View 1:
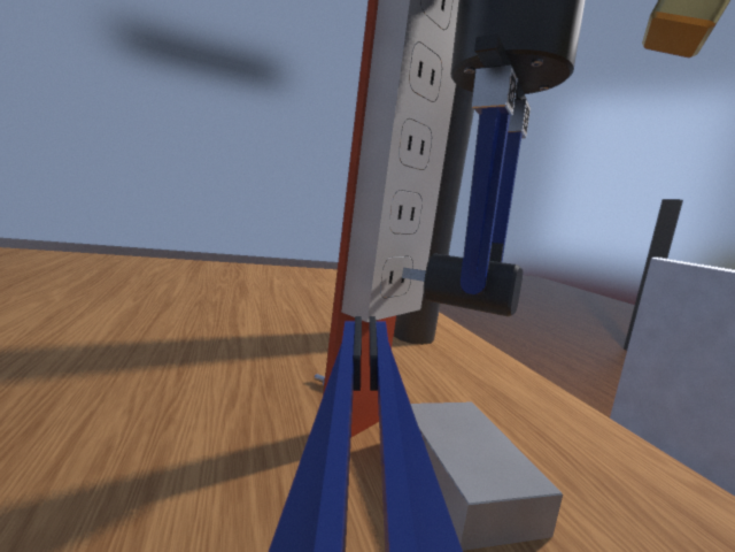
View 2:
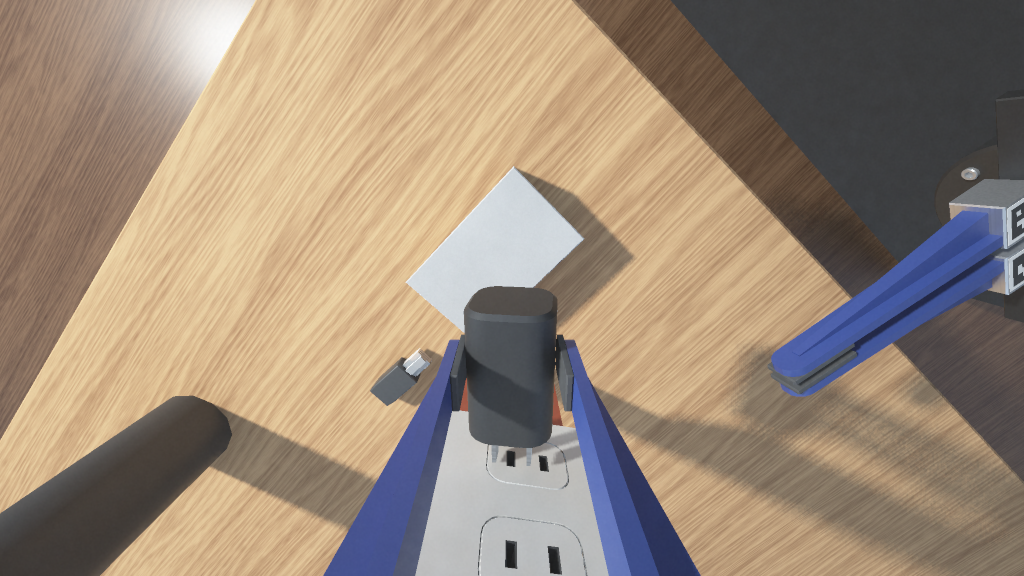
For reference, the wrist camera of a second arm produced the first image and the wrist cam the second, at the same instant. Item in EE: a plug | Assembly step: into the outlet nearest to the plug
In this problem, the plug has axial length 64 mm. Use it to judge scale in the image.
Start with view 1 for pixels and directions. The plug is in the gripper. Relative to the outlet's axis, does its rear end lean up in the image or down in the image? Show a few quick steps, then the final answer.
Tip at (406, 272)
50 mm back along its center line: (490, 286)
If it were straight, that would be at (484, 293)
The difference has a component of 7.7 px up in the image
At about 1.87 px/mm, that's 7.7 / 1.87 = 4.1 mm
Its rear end leans asin(4.1 / 50) = 5° that way, so its tip points down in the image
So: up
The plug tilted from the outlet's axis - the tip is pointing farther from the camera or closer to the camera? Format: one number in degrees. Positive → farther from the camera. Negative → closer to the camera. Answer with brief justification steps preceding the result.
Tip at (406, 272)
50 mm back along its center line: (490, 286)
If it were straight, that would be at (484, 293)
The difference has a component of 5.8 px farther from the camera
At about 0.7 px/mm, that's 5.8 / 0.7 = 8.3 mm
Its rear end leans asin(8.3 / 50) = 10° that way, so its tip points closer to the camera
So: -10
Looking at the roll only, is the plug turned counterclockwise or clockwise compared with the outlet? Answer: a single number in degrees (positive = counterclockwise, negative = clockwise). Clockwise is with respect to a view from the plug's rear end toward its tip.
-7
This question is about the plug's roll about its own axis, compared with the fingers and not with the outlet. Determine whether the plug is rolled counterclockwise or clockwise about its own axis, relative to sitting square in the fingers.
clockwise
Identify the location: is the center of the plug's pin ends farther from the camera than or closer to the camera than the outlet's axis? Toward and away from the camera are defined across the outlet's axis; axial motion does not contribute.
farther
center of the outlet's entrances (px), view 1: (397, 276)
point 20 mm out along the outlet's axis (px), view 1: (425, 284)
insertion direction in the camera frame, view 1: [-0.75, -0.21, 0.63]
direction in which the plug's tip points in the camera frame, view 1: [-0.86, -0.15, 0.49]
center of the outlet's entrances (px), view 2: (527, 460)
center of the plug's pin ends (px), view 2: (512, 458)
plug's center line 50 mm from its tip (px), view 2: (512, 338)
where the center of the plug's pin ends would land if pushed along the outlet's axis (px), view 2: (511, 463)
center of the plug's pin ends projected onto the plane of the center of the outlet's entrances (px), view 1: (404, 272)
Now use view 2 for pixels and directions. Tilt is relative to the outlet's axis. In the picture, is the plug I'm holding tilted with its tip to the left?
No
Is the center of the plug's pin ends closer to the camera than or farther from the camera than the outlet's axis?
closer
